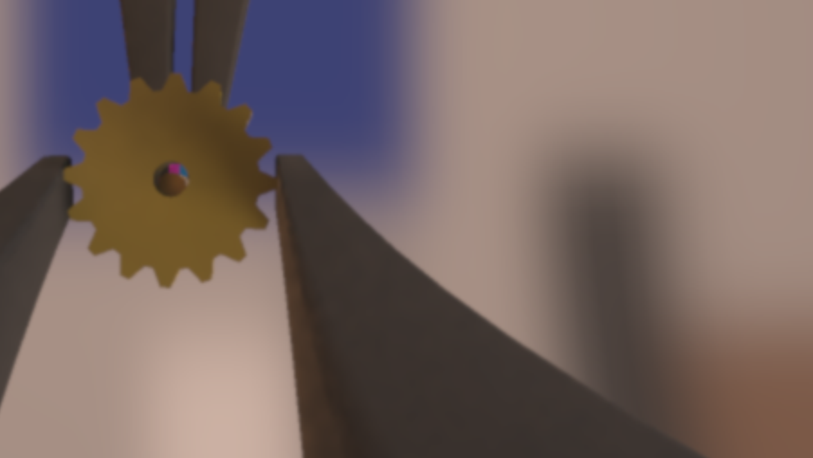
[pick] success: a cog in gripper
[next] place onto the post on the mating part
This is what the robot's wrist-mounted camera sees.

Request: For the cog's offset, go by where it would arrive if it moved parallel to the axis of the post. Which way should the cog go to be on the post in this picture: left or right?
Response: left

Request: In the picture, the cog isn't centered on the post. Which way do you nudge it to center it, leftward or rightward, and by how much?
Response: Leftward, 0.8 mm

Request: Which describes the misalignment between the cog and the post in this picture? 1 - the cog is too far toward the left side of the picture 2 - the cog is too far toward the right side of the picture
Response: 2

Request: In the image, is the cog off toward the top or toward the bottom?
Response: Top

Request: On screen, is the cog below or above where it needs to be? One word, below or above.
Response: above

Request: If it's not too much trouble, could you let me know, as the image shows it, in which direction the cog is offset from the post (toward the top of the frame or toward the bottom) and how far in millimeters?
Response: Toward the top of the frame, 1.3 mm
